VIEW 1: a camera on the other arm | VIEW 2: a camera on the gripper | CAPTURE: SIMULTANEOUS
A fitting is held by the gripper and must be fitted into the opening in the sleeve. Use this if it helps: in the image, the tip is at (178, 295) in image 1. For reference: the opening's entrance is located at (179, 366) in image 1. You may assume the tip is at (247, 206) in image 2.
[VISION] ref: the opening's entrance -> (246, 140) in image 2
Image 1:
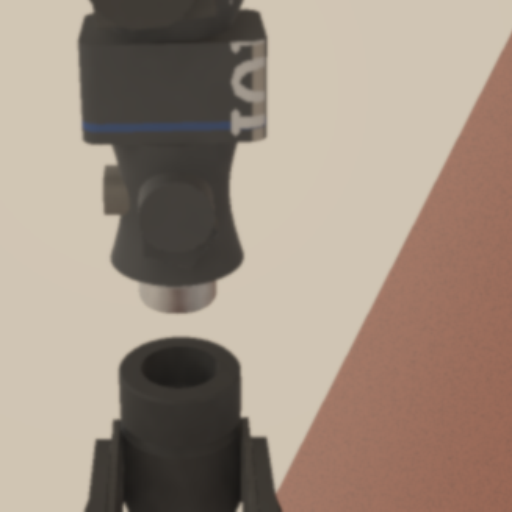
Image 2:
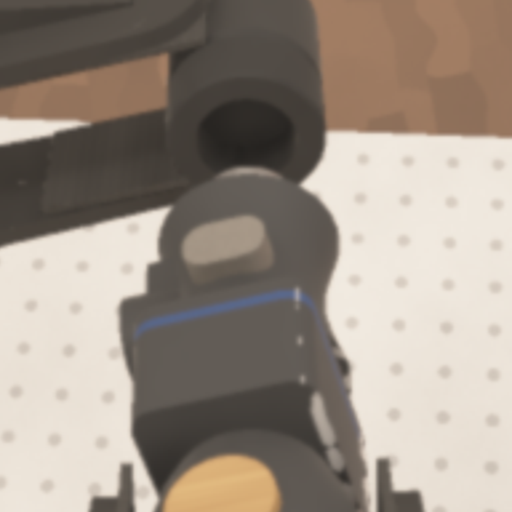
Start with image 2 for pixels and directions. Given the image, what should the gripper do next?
It's lined up and straight, so push it straight in.
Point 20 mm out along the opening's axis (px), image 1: (176, 242)
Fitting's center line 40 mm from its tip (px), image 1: (172, 24)
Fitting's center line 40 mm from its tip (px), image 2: (255, 494)
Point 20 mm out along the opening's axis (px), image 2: (249, 259)
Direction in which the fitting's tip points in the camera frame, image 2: [0.01, -0.51, 0.86]
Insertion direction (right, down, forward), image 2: [0.01, -0.51, 0.86]
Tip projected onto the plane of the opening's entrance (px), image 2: (246, 140)
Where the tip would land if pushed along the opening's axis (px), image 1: (179, 366)
